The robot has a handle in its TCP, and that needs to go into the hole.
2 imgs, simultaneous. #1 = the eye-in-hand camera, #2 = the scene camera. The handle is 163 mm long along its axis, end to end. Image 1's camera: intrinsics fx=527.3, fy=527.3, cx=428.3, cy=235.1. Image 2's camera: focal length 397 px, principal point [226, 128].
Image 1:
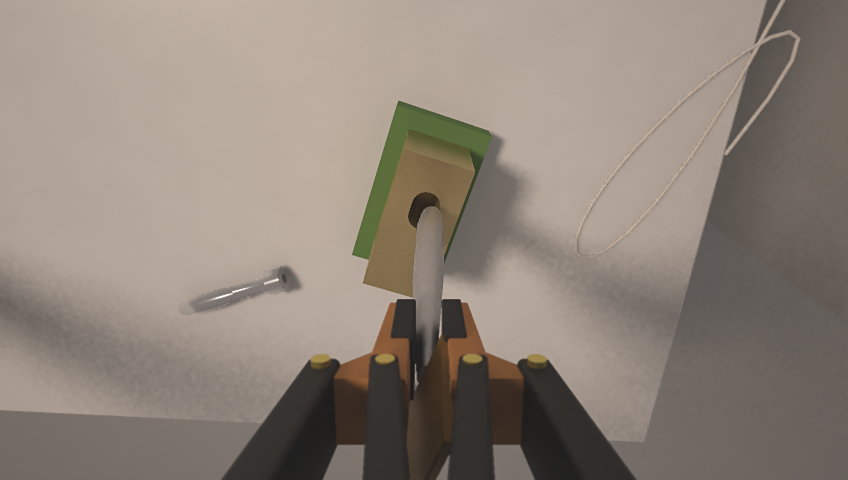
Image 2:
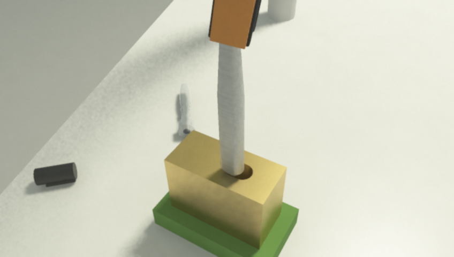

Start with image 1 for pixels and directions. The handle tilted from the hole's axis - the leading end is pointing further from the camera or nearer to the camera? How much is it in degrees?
1° nearer
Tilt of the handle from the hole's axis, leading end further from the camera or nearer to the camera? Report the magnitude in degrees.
1° nearer
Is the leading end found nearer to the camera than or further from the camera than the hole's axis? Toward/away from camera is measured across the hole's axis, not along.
further
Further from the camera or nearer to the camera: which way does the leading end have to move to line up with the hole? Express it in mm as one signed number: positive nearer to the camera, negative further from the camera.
+3
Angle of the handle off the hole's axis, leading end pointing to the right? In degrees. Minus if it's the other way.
0
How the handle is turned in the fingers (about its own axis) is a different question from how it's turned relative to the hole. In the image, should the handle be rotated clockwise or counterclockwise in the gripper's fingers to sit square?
counterclockwise
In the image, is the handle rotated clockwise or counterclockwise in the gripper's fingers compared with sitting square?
clockwise
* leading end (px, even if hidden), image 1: [429, 218]
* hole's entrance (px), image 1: [424, 211]
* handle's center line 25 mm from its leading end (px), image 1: [429, 238]
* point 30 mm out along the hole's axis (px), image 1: [423, 233]
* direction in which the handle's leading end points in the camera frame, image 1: [0.01, -0.39, 0.92]
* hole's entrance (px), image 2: [238, 170]
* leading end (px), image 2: [232, 171]
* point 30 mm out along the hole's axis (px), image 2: [238, 136]
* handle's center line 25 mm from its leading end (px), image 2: [231, 143]
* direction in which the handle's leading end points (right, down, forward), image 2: [0.02, 0.75, 0.66]
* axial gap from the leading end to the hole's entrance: 1 mm
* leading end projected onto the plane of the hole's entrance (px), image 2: [232, 172]
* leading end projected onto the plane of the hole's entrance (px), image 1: [429, 217]
